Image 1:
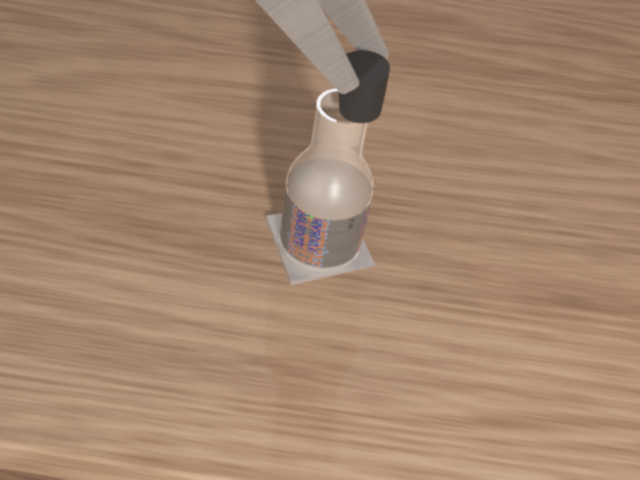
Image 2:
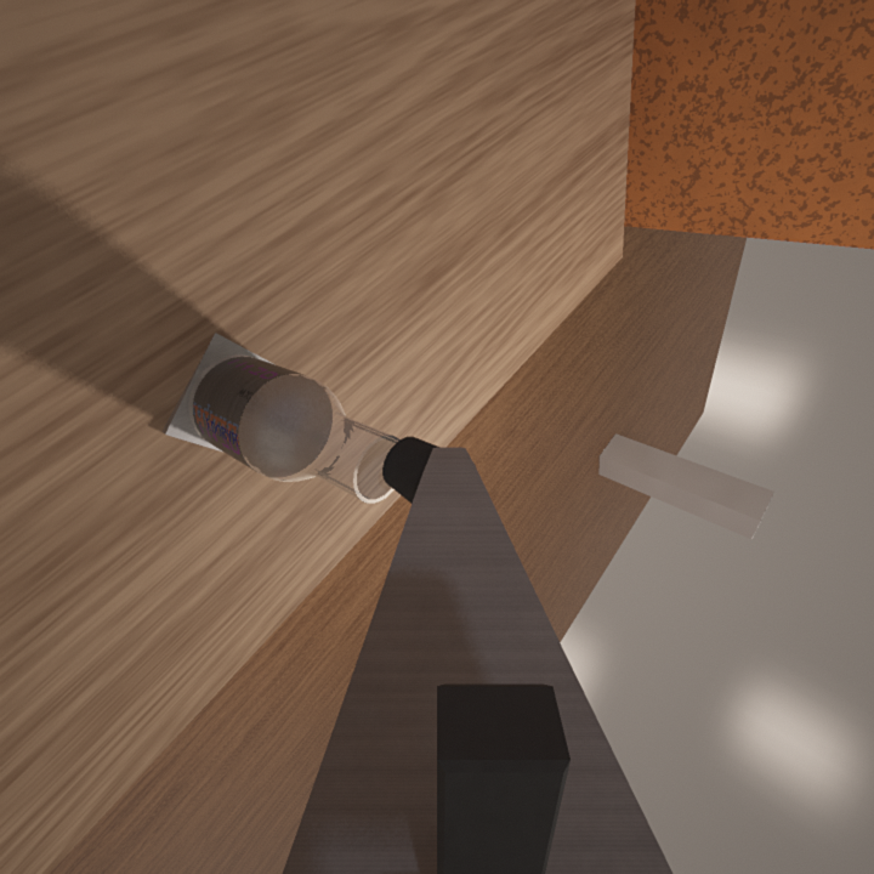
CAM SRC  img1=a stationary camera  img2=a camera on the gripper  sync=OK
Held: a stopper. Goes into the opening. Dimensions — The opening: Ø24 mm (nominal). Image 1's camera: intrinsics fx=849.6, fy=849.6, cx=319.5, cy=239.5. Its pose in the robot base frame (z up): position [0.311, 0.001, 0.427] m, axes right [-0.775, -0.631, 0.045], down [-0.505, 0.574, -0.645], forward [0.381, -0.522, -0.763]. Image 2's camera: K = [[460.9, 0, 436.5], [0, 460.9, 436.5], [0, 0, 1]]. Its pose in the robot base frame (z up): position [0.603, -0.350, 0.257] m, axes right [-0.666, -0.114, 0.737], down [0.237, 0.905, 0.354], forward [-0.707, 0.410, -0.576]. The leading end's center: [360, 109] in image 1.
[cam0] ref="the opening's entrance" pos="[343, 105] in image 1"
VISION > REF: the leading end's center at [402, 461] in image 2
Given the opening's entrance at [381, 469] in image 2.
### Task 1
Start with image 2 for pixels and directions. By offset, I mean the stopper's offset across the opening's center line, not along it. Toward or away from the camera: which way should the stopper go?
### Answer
Toward the camera

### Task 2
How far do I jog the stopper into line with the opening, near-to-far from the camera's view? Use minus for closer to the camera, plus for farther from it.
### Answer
-7 mm

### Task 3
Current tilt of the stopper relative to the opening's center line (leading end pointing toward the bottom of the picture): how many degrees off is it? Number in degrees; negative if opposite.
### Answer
-5
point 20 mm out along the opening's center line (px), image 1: [349, 73]
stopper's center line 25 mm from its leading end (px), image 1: [363, 68]
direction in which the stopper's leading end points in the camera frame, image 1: [-0.03, 0.64, 0.77]
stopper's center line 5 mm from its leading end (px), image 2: [412, 466]
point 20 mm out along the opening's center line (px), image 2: [421, 488]
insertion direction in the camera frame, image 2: [-0.77, -0.29, 0.57]
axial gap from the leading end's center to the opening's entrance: 3 mm
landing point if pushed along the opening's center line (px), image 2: [397, 459]
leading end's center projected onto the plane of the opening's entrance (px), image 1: [359, 113]

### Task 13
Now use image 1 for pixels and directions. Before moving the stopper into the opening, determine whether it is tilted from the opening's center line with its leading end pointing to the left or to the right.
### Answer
right

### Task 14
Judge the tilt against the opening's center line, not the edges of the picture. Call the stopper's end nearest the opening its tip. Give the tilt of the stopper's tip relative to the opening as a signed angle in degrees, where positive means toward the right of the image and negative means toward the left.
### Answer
+5°
